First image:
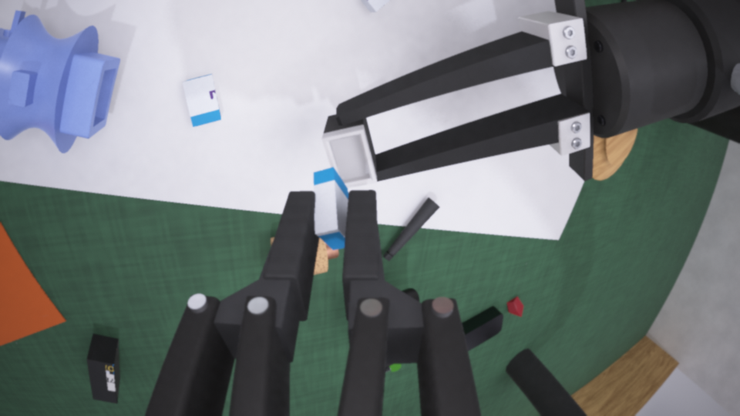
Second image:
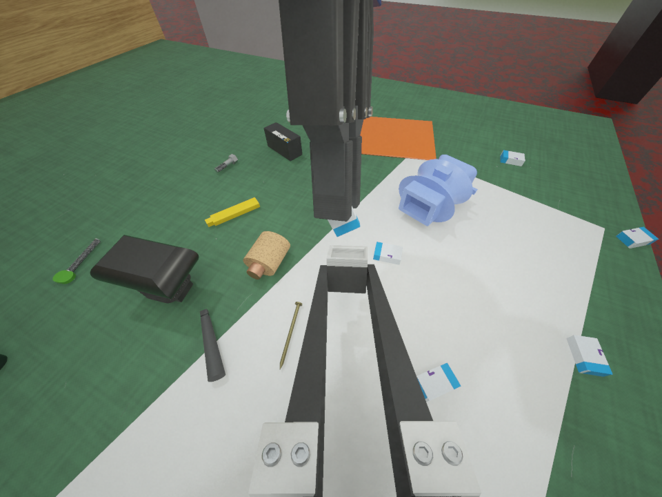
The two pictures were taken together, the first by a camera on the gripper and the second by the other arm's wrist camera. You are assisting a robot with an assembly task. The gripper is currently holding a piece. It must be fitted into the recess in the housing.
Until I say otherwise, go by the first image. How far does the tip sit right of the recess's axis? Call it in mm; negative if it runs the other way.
-5.9
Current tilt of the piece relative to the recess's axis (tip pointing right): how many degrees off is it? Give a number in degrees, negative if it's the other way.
-9
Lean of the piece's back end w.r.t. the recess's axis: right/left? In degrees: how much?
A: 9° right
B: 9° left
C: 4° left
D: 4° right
A
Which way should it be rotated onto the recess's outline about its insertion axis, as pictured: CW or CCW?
CW
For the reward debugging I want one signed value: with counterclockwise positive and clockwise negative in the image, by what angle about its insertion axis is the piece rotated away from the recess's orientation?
5°
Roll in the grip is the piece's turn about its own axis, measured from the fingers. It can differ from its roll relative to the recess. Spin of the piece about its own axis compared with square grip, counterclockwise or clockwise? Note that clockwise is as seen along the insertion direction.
Counterclockwise
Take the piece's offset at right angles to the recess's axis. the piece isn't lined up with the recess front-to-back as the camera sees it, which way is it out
back, away from the camera
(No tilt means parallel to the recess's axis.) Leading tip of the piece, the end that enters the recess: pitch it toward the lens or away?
Away
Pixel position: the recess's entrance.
(350, 161)
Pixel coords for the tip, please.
(331, 180)
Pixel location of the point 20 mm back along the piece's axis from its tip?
(334, 231)
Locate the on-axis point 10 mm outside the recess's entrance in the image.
(348, 175)
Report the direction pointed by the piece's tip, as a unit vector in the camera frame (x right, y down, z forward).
[-0.11, -0.87, 0.49]
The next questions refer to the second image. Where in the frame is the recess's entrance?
(347, 252)
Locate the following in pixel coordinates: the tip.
(348, 229)
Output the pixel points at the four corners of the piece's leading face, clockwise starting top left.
(337, 232), (359, 222), (360, 227), (337, 237)
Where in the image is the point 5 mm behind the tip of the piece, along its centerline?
(344, 222)
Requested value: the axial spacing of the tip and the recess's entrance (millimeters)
11.3 mm
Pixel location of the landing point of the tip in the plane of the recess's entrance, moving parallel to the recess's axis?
(348, 246)
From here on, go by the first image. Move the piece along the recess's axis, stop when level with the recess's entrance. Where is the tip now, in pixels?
(333, 164)
